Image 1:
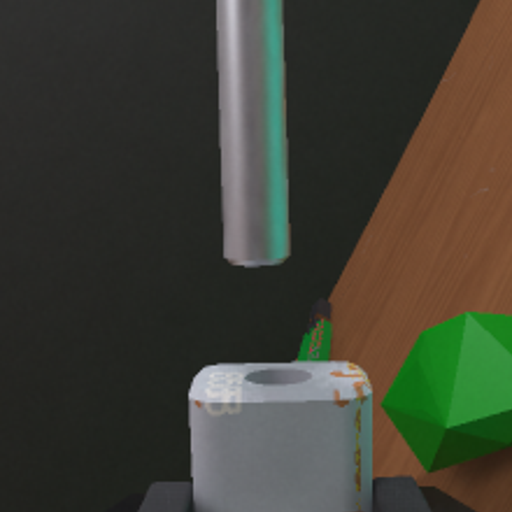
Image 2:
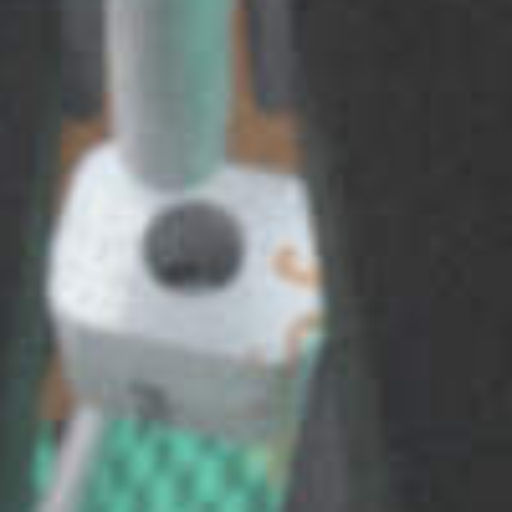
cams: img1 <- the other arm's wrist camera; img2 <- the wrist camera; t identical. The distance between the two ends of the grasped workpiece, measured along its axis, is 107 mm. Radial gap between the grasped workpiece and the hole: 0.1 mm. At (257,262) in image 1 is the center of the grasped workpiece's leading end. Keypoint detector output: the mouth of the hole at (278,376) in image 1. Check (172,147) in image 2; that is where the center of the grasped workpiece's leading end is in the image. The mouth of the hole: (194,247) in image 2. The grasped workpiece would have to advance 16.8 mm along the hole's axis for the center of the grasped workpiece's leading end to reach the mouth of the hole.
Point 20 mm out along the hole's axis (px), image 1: (275,243)
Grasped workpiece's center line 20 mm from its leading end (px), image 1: (253,129)
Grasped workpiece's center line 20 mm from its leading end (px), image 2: (169,59)
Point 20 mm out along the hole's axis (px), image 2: (193,176)
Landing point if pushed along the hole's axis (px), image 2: (174,209)
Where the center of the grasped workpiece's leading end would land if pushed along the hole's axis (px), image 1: (260,371)

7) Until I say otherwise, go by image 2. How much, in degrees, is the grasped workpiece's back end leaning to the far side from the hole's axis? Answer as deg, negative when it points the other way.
0

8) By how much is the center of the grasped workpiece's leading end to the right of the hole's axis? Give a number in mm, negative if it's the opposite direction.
-1.8

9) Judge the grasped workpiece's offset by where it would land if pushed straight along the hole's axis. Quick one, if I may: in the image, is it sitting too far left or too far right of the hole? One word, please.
left

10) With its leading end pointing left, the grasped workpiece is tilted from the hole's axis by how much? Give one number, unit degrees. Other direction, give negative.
0

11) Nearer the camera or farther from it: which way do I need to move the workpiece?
Nearer the camera.

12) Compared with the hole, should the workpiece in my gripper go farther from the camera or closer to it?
It should go closer to the camera.

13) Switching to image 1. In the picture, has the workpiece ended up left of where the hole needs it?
Yes
